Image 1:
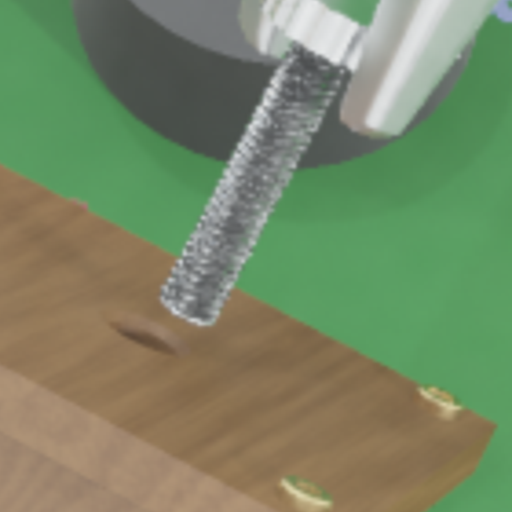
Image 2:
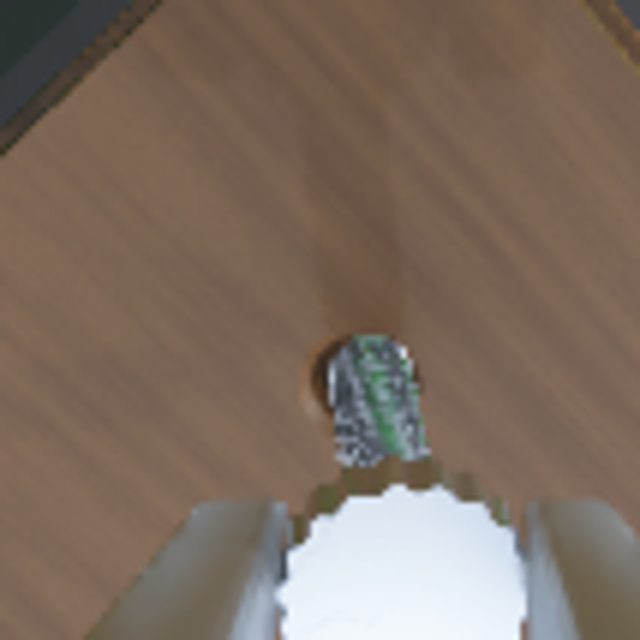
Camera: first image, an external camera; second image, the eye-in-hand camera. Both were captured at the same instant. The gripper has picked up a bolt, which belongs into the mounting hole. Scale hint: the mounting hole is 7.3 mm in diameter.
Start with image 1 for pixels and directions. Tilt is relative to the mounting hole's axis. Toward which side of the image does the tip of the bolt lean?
Left

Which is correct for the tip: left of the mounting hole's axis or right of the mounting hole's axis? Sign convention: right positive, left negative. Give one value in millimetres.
+2.6

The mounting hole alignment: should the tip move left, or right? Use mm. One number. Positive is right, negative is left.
-2.6

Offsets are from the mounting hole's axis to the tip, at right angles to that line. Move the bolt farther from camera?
No
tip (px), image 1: (186, 310)
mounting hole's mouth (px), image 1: (145, 332)
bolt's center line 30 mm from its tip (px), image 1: (331, 33)
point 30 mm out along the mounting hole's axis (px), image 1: (276, 43)
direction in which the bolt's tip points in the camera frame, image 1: [-0.44, 0.81, 0.39]
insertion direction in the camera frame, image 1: [-0.40, 0.86, 0.32]
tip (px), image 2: (370, 372)
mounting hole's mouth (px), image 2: (359, 386)
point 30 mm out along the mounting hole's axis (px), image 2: (341, 579)
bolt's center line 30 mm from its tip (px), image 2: (401, 568)
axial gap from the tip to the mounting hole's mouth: 3.3 mm
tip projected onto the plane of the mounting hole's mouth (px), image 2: (372, 354)
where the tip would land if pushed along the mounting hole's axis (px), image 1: (171, 341)
